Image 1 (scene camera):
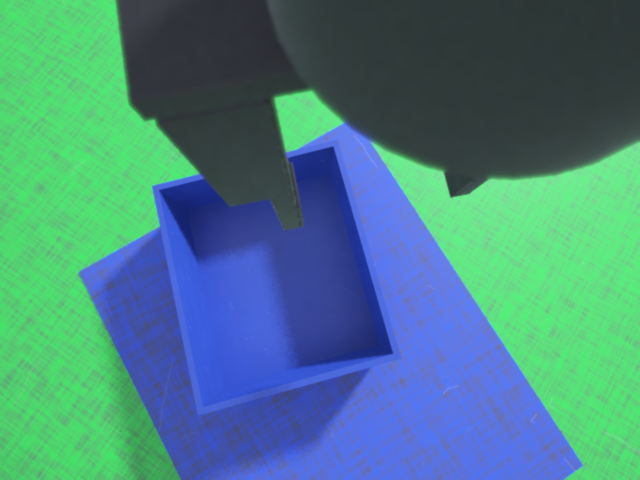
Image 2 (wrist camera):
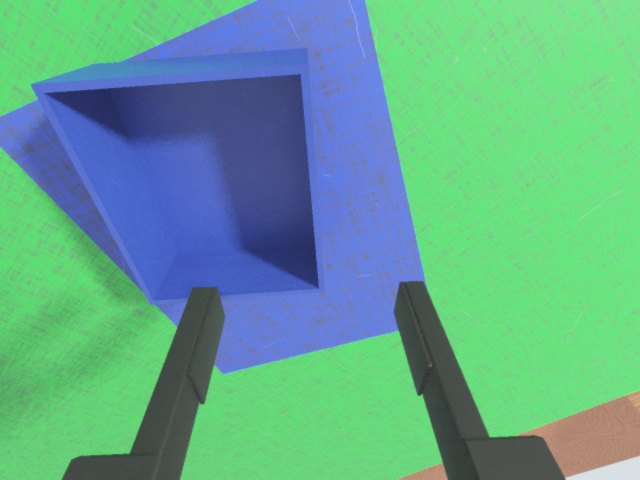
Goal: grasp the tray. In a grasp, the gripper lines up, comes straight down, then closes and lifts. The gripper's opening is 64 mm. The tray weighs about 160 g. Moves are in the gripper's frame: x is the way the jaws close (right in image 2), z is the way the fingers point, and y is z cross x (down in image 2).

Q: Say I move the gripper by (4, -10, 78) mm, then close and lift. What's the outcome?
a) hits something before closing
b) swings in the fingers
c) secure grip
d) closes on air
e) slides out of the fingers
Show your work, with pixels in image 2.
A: Open fingertips: (254, 179) and (372, 177)
Their height above the table: 64 mm
Way in: clear.
Between the pads: nothing. They close 7 mm short of it.
Answer: d

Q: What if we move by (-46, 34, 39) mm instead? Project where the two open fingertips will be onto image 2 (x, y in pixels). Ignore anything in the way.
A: (158, 293) and (282, 290)

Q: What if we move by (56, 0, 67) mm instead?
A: (352, 204) and (469, 202)
